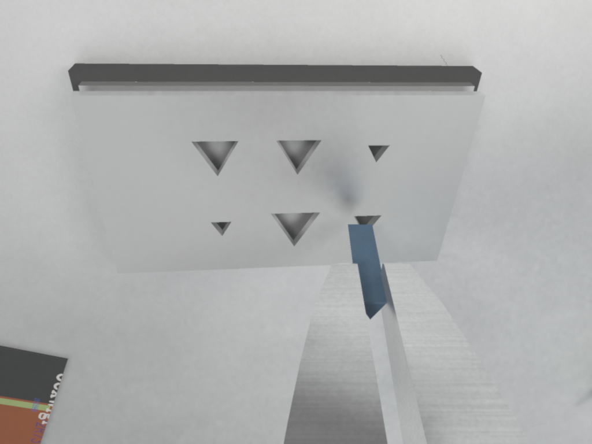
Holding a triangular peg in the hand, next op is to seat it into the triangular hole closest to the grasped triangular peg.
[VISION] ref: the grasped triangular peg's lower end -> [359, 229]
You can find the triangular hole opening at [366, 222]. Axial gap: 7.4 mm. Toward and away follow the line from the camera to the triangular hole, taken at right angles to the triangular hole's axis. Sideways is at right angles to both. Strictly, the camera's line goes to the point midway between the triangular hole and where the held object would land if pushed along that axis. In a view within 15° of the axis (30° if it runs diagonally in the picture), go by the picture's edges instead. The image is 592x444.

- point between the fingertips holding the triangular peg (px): [367, 275]
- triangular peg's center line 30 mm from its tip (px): [370, 298]
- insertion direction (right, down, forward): [-0.10, -0.59, 0.80]
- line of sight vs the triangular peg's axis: 37°
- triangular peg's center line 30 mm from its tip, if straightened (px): [383, 298]
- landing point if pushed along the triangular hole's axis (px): [354, 215]
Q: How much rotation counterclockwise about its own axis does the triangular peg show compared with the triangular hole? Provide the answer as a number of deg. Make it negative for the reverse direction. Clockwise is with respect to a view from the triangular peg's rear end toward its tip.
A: +2
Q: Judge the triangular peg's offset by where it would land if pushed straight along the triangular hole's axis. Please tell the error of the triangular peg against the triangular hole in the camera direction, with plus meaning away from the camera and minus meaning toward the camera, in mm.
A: -4.3 mm
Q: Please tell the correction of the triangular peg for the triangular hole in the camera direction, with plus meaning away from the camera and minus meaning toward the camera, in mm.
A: +4.3 mm
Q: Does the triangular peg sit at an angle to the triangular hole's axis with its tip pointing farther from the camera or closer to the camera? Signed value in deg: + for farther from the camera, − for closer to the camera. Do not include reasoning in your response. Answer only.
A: +3
